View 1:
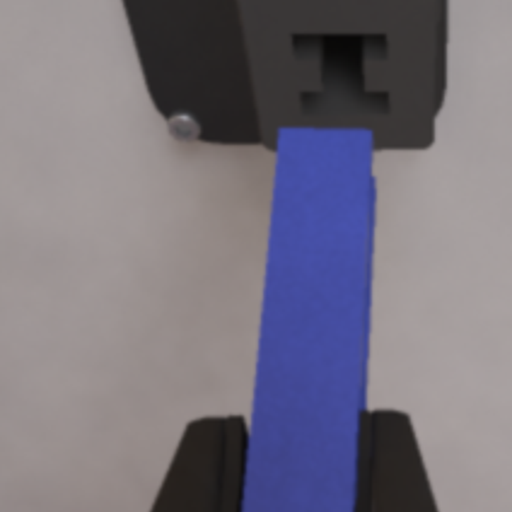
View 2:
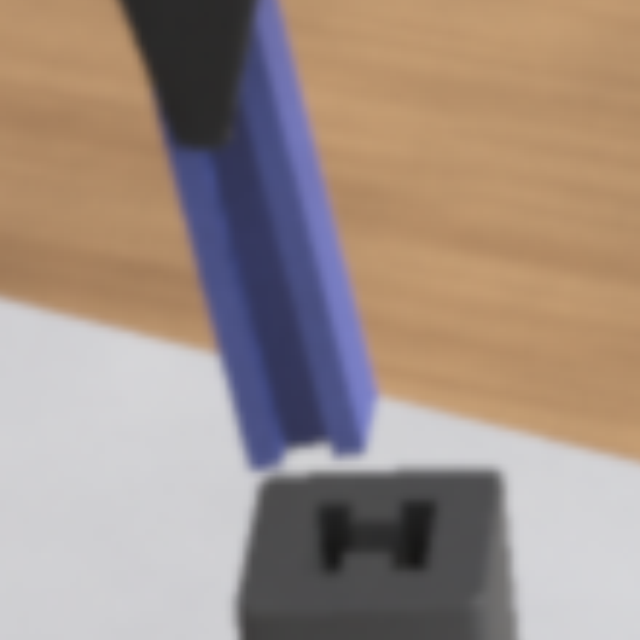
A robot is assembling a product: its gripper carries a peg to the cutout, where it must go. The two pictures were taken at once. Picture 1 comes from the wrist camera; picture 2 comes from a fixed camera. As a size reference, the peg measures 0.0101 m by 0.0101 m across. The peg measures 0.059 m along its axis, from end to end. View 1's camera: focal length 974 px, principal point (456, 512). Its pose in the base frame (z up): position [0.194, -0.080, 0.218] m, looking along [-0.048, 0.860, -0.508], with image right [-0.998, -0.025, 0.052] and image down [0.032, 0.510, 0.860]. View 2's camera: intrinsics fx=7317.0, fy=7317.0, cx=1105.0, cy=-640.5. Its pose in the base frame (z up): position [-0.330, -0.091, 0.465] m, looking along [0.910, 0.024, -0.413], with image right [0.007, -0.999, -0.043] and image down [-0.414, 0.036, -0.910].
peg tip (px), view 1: (330, 161)
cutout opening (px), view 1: (342, 76)
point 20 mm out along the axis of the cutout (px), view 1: (341, 196)
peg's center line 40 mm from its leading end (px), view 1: (307, 480)
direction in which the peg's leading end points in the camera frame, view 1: [0.01, -0.92, 0.38]
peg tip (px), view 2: (314, 433)
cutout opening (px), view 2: (370, 536)
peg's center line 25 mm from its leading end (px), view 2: (248, 177)
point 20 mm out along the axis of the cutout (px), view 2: (350, 337)
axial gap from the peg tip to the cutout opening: 9.5 mm
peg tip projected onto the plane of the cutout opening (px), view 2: (323, 527)
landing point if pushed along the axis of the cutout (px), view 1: (331, 108)
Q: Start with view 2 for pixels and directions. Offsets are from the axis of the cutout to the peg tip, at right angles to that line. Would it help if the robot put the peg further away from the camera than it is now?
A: No
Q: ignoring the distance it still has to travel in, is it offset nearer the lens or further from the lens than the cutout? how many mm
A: further from the lens, 2.3 mm
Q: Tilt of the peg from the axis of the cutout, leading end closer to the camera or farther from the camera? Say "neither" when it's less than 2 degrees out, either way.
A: closer
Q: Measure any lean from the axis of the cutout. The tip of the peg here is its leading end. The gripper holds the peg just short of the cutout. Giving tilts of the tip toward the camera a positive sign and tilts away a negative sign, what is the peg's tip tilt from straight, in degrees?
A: +4.3°
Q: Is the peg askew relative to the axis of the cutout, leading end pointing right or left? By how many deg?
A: right, 7.5 degrees
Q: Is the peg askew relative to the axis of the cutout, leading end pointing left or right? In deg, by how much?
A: right, 7.5 degrees
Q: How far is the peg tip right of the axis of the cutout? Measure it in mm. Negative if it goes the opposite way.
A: -3.9
